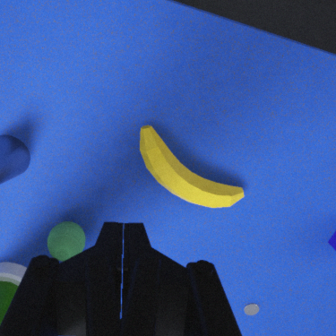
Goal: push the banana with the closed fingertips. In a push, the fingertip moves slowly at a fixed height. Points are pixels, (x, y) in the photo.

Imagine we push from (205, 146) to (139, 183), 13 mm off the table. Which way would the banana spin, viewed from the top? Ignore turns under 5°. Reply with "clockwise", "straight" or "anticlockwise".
anticlockwise
